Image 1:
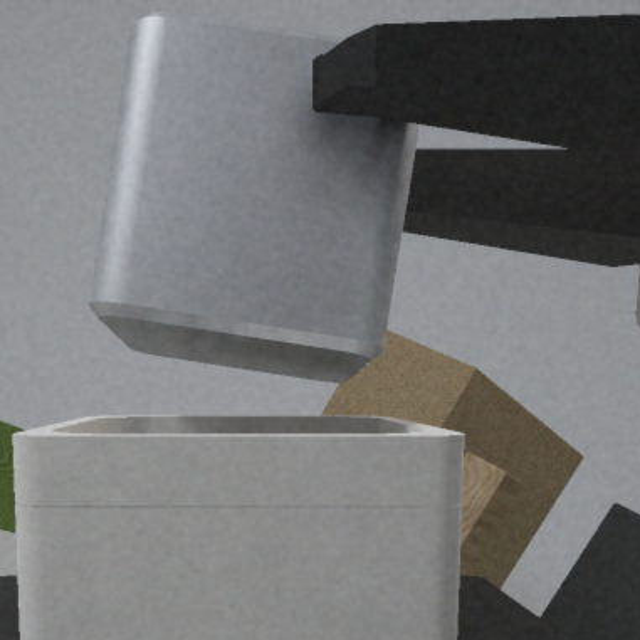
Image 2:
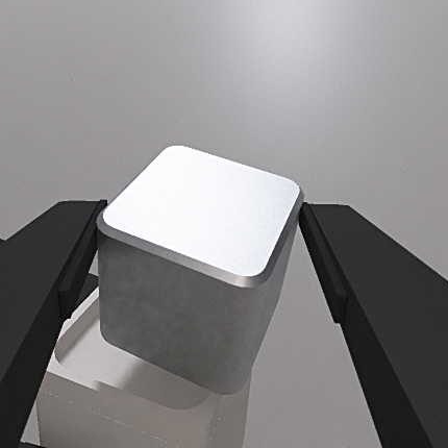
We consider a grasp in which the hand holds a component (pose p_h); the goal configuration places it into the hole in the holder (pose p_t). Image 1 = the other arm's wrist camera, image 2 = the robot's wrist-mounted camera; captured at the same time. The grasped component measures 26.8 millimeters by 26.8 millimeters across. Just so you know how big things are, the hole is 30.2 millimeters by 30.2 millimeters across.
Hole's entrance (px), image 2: (155, 329)
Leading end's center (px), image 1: (236, 353)

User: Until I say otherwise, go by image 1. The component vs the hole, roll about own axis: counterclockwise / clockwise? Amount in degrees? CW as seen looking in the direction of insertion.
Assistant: 1.4° clockwise

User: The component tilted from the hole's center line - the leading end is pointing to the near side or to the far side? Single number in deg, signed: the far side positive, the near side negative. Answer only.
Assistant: -5.7
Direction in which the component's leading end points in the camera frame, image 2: [-0.08, 0.84, 0.54]
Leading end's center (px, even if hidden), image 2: (194, 312)
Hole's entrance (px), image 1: (238, 423)
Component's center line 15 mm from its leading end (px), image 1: (259, 206)
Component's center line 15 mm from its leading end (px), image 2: (201, 253)

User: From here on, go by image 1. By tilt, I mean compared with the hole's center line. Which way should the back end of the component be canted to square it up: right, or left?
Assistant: It should be canted left.

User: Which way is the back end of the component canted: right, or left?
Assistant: It's canted right.
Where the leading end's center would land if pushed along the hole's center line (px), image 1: (236, 419)
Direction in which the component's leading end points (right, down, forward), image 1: [-0.15, 0.99, 0.03]

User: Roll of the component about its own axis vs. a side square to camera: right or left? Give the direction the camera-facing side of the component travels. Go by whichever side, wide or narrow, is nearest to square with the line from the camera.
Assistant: Left
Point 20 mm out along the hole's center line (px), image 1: (238, 200)
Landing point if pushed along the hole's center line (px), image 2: (192, 340)
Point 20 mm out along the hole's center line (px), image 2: (157, 240)

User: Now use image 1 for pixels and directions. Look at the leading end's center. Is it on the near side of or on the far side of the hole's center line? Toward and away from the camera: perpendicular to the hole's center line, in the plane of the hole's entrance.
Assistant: Far side

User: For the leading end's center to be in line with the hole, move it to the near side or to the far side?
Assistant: Near side

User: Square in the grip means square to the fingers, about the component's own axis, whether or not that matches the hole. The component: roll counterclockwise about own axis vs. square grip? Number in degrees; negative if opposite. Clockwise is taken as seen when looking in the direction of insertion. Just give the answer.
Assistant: -23.0
